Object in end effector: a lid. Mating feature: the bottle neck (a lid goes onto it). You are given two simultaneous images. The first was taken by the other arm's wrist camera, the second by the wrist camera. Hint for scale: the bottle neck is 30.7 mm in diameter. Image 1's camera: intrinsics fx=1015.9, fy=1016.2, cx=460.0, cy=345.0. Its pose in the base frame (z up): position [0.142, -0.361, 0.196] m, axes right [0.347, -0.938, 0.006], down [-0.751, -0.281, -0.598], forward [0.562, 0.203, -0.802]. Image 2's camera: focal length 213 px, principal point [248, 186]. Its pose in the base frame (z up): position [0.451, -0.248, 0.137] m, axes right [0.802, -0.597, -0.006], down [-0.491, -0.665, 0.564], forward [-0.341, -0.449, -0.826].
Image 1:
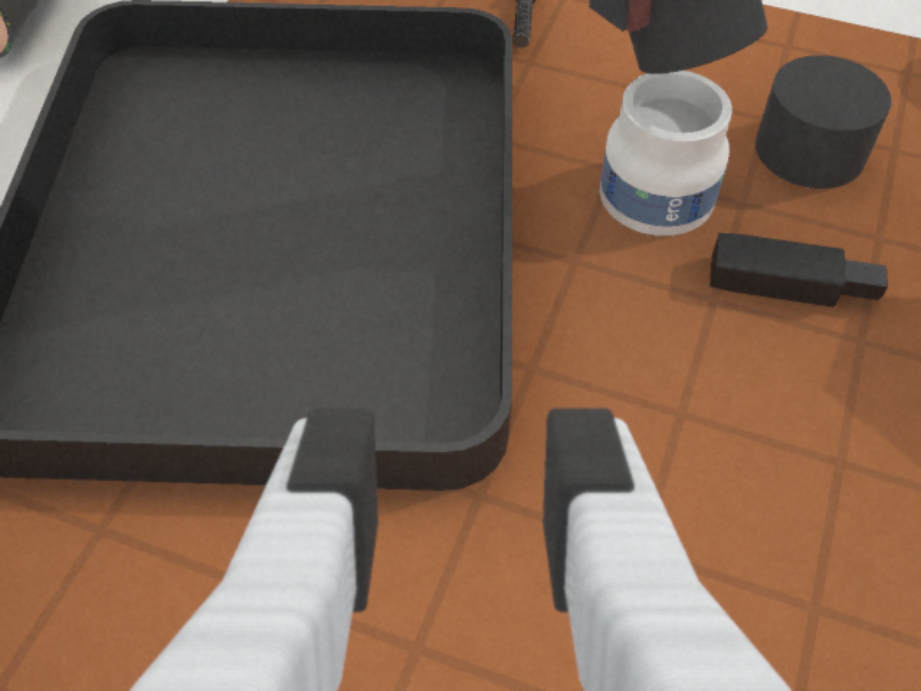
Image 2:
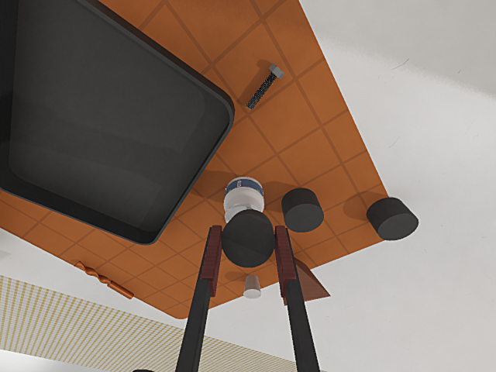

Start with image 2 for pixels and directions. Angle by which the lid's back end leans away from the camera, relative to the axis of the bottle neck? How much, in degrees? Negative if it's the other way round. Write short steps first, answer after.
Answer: If it were straight, the lid would be seen about 47° from end-on
It's seen about 14° from end-on
Its back end leans 47 - 14 = 33° toward the camera, so its leading end points away from the camera
Final answer: -33

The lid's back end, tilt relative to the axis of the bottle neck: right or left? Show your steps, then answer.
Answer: Leading end at [250, 232]
20 mm back along its center line: [248, 239]
If it were straight, that would be at [250, 254]
The difference has a component of 2.3 px left
At about 1.49 px/mm, that's 2.3 / 1.49 = 1.5 mm
Its back end leans asin(1.5 / 20) = 4° that way, so its leading end points right
Final answer: left

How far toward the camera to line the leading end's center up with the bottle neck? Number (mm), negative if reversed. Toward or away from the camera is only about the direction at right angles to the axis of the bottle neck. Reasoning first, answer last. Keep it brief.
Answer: Image 2: leading end at [250, 232], bottle neck at [243, 218]
Image 1: leading end at [702, 48], bottle neck at [677, 102]
Let g be the gap along the axis, d the offset away from image 2's camera, and s the offset to the right in image 2
s ≈ 5.5 mm
In image 2 it looks 10.4 mm out along the axis: 0.68 g + 0.73 d - 0.02 s = 10.4
In image 1 it looks 15.3 mm out along the axis: 0.78 g - 0.42 d + 0.46 s = 15.3
Solving: g = 16.1 mm, d = -0.6 mm
Final answer: -0.6
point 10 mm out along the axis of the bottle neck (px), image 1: [683, 74]
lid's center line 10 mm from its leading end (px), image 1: [693, 12]
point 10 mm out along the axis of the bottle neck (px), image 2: [243, 226]
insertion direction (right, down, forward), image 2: [0.01, -0.56, 0.83]
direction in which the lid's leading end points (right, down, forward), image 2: [0.08, -0.02, 1.00]
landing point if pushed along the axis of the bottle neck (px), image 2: [250, 217]
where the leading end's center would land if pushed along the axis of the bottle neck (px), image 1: [691, 95]

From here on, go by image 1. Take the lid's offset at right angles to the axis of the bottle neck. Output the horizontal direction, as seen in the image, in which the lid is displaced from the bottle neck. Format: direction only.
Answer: right

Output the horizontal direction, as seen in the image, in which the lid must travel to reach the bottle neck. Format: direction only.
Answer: left
